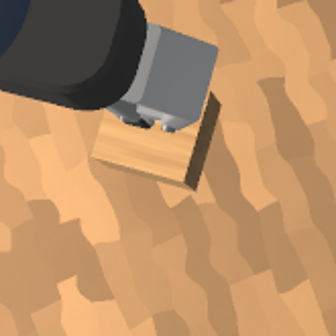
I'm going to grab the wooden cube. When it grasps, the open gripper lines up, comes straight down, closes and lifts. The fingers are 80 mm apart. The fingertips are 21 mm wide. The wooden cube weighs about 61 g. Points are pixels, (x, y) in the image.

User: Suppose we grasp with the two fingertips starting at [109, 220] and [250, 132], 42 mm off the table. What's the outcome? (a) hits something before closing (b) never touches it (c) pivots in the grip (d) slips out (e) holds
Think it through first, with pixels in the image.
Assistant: Way in: clear.
The fingers overlap it by 5 mm from their tips.
They meet a corner or a slope.
That's too steep for friction to hold.
Answer: d
